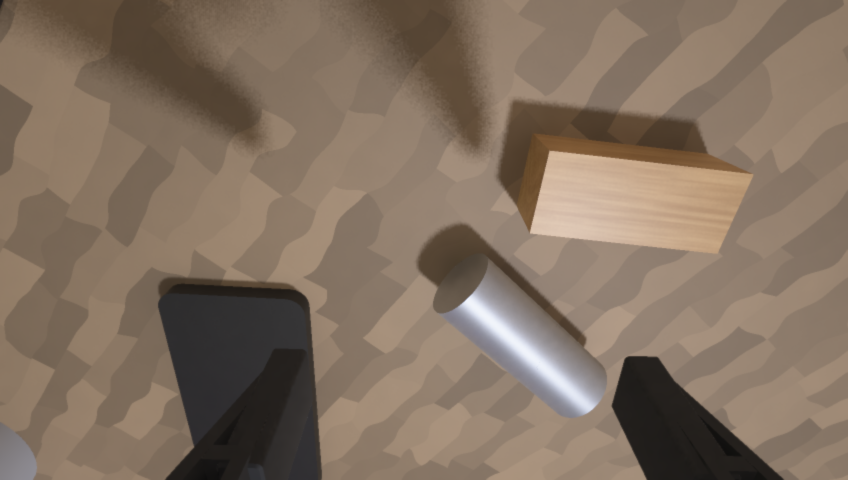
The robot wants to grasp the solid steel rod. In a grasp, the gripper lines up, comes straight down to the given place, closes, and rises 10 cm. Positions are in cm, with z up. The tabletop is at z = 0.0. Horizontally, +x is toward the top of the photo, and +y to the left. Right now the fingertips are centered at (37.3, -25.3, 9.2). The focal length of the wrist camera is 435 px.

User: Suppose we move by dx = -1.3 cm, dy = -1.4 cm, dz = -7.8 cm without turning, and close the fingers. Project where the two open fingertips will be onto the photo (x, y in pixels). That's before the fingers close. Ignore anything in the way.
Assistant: (391, 268) and (572, 272)

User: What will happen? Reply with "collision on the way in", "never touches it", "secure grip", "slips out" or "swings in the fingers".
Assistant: slips out

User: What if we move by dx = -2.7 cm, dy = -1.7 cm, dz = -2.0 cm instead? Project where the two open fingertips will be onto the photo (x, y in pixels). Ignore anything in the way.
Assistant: (390, 395) and (631, 400)

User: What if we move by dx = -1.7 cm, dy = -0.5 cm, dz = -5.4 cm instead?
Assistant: (364, 307) and (567, 312)
